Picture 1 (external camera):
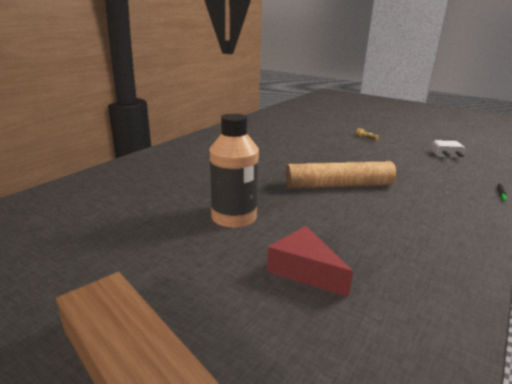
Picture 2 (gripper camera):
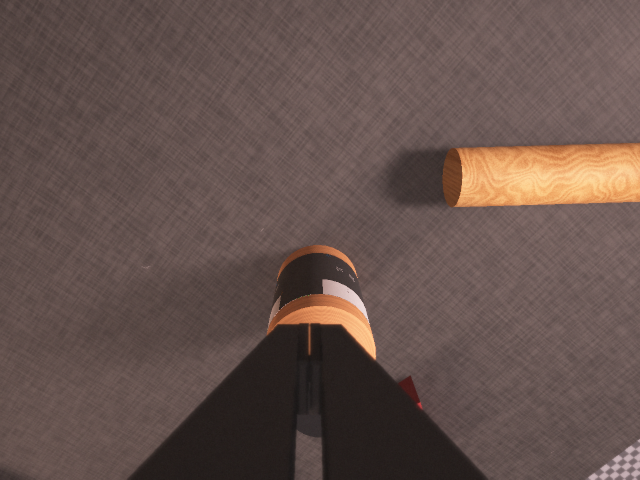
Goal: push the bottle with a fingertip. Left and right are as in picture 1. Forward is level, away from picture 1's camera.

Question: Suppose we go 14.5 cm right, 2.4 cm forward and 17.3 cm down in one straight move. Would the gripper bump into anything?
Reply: Yes.
